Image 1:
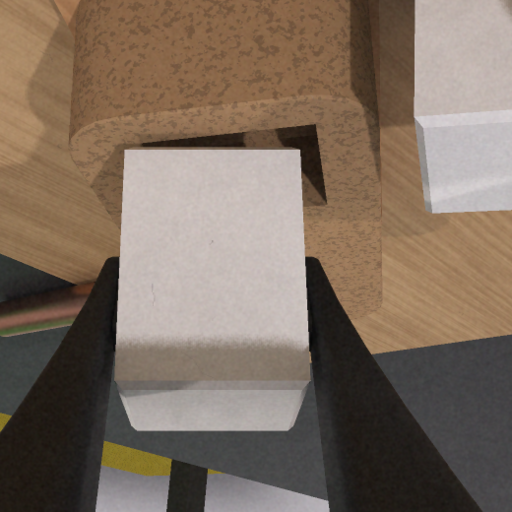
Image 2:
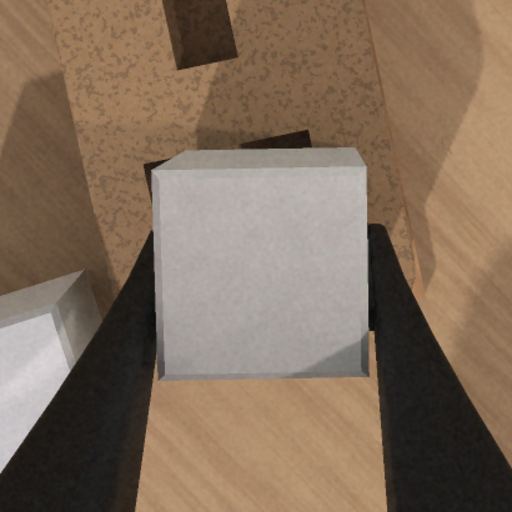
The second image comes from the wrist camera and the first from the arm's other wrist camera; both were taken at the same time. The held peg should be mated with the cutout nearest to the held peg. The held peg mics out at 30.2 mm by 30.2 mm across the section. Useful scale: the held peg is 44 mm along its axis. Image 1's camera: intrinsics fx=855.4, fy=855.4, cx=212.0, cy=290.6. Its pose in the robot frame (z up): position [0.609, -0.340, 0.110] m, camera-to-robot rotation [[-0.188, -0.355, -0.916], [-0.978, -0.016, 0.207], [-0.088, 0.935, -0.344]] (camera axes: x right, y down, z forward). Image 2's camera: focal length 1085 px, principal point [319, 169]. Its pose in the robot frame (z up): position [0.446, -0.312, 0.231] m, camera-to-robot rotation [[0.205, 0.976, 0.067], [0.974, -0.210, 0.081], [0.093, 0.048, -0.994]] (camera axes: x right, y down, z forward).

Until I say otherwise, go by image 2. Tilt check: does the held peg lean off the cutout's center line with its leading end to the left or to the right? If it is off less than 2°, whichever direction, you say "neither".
neither

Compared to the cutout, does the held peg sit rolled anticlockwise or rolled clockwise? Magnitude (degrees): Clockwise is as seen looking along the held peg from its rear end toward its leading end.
11° clockwise

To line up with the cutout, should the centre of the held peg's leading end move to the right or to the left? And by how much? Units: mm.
5.4 mm left

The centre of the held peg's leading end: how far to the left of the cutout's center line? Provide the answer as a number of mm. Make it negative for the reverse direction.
-5.4

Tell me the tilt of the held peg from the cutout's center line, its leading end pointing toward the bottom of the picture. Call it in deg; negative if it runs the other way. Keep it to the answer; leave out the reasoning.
-1

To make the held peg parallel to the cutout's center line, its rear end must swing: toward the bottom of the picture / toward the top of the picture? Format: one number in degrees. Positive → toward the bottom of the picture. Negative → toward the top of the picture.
-1

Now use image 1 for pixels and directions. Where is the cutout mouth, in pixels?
[240, 176]

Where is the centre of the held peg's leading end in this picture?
[212, 186]

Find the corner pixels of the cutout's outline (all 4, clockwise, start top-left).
[141, 143], [315, 124], [327, 204], [179, 218]

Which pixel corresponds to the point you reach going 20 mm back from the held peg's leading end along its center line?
[212, 284]

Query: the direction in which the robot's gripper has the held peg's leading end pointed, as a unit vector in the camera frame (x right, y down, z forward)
[0.00, -0.93, 0.38]

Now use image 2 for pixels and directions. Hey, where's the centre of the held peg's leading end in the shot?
[272, 231]

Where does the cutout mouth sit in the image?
[243, 229]

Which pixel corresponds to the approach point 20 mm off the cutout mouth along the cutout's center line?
[234, 244]

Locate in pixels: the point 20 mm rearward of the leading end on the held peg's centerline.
[267, 249]

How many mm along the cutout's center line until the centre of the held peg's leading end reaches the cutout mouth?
2.4 mm

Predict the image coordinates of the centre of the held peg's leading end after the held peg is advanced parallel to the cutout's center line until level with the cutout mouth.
[273, 230]

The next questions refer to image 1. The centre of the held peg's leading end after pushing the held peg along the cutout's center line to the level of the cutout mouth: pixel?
[212, 175]

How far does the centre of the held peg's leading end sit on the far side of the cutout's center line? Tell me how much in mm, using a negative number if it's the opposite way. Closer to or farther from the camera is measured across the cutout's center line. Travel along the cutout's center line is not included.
-0.4

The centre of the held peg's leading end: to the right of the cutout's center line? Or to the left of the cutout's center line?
left

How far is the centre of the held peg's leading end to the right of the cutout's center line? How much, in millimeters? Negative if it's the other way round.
-5.4
